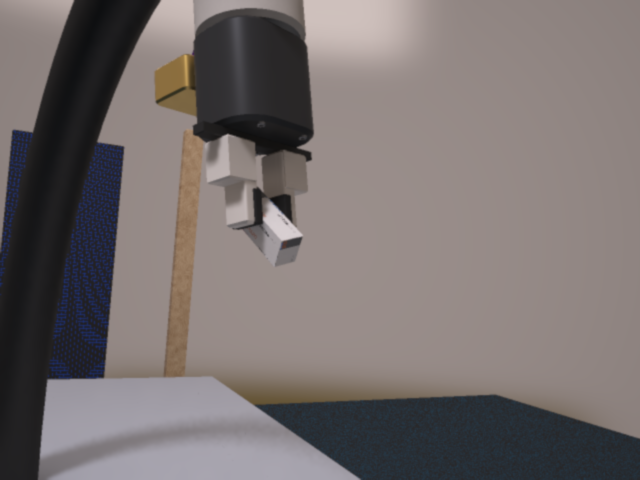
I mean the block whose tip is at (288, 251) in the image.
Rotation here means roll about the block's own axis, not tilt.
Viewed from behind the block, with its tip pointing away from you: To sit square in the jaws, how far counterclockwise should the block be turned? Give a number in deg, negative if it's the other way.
19.8
